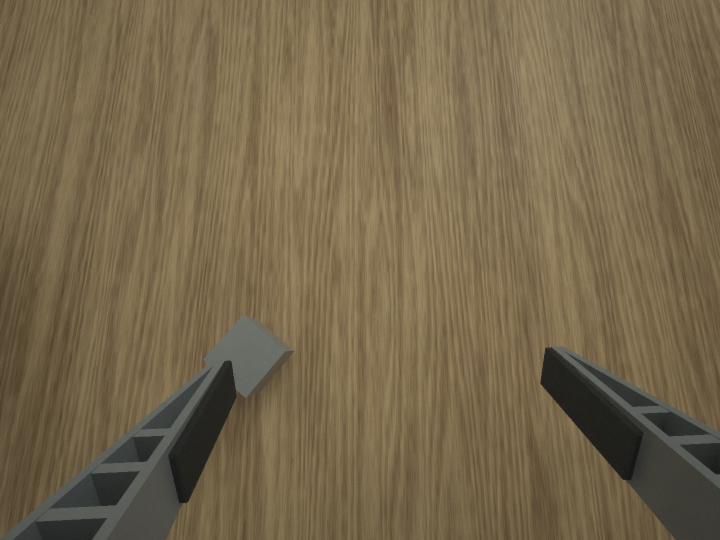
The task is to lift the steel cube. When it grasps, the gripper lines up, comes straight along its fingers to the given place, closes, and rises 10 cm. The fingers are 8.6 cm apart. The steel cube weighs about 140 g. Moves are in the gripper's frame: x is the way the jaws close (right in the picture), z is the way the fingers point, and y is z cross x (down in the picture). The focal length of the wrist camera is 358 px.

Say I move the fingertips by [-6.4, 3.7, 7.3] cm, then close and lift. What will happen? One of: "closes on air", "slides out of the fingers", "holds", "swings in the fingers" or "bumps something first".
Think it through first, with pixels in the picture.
Open fingertips: [158, 362] and [332, 355]
Their height above the table: 1.1 cm
Way in: clear.
The fingers overlap it by 2.2 cm from their tips.
Width at the pads: 3.6 cm
Once gripped, the pads press on it head-on.
Weight: about 140 g
Center of mass: [252, 355]
The pads can hold that.
Answer: holds

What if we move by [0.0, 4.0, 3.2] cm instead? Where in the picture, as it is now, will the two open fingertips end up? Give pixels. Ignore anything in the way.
[272, 416] and [487, 406]
